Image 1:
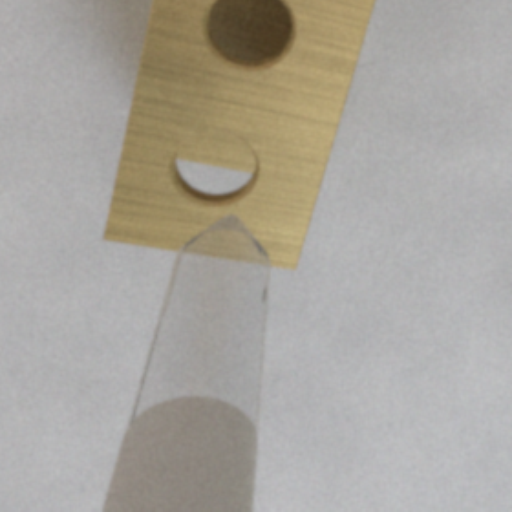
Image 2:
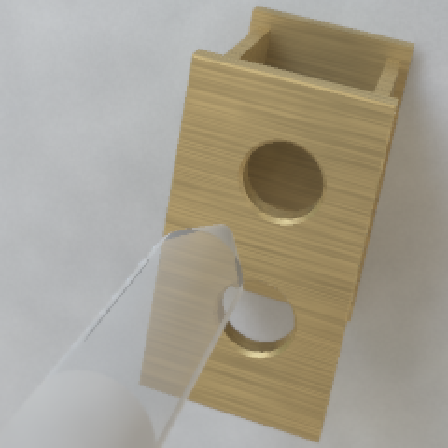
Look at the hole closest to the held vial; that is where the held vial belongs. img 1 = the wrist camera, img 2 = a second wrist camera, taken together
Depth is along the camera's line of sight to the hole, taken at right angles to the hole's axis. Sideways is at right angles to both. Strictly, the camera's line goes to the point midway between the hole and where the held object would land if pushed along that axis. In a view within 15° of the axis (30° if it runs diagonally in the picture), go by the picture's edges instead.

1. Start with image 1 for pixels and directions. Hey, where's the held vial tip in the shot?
[230, 223]
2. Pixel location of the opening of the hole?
[214, 168]
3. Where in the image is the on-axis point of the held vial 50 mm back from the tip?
[181, 501]
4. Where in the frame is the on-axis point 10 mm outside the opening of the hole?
[208, 194]
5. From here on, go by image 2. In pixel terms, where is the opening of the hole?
[281, 182]
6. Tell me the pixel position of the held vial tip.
[222, 234]
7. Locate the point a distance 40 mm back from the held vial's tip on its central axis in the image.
[106, 409]
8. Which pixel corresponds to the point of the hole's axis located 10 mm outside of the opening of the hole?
[267, 207]
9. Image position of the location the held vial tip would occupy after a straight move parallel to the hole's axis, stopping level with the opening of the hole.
[257, 180]
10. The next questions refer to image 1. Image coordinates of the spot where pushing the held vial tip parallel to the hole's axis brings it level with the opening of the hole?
[239, 168]
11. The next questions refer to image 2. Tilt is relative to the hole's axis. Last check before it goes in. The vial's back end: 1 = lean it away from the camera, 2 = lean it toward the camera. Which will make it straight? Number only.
1
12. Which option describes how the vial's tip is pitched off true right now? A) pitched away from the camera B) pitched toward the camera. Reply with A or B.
A
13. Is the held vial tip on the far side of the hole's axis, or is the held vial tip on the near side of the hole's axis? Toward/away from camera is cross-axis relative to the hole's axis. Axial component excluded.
far side
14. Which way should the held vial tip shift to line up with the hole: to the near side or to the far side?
near side
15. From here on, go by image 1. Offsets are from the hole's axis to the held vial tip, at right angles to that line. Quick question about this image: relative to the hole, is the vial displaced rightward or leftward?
It's displaced rightward.
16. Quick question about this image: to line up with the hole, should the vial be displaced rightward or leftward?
It should be displaced leftward.
